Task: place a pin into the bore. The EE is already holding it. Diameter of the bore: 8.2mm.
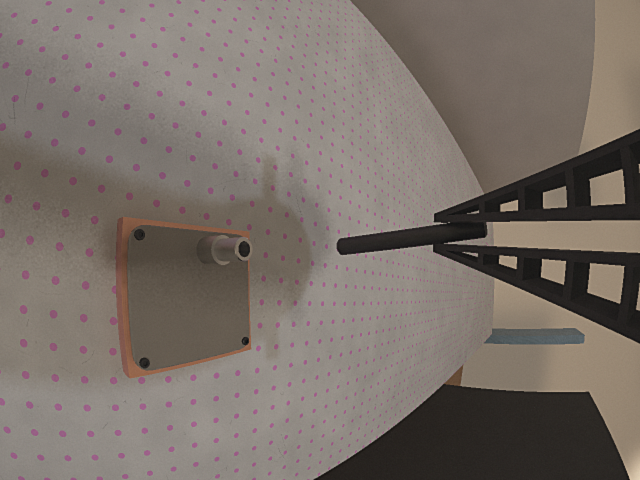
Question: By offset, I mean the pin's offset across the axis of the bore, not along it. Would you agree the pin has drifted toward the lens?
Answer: No
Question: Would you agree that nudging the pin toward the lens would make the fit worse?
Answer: No
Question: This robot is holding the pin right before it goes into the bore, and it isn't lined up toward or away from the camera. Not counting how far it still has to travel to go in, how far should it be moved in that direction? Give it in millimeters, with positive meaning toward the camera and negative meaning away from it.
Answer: +17.2 mm
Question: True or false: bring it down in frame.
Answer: False
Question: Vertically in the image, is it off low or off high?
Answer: Low
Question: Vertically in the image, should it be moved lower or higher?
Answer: Higher
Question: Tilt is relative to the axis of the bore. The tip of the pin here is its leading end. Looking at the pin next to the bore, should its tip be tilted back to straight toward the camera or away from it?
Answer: Its tip should be tilted back away from the camera.
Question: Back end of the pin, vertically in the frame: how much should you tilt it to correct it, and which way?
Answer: 3.9°, down
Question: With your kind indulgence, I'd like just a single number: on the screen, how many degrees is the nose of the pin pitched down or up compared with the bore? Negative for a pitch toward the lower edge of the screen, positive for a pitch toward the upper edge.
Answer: -3.9°
